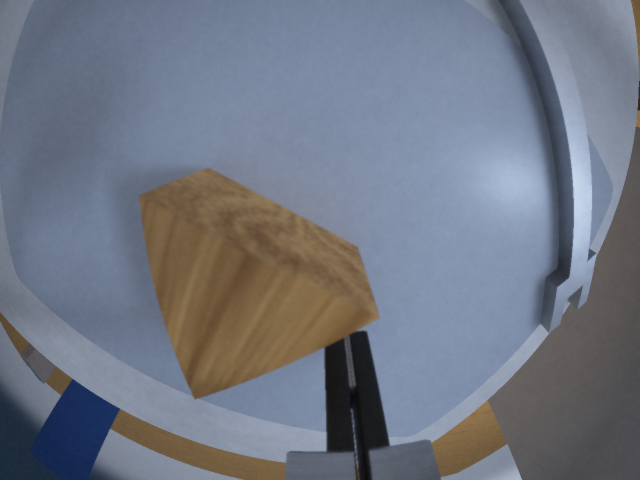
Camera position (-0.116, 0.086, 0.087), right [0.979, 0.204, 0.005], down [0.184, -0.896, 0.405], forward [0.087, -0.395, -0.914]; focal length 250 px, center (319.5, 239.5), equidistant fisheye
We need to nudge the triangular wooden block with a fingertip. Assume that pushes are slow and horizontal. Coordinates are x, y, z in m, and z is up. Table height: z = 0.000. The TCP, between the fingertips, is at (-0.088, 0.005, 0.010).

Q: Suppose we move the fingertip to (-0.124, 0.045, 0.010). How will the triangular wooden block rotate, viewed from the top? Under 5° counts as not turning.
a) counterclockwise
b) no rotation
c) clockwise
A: a

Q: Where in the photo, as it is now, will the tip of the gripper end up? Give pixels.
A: (274, 250)

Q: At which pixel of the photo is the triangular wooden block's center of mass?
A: (242, 289)

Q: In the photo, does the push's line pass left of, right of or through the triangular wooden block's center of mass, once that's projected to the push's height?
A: Right of it

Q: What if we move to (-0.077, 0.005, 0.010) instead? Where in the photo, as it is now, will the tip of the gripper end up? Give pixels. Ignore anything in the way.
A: (366, 345)

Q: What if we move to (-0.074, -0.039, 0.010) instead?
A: (347, 393)
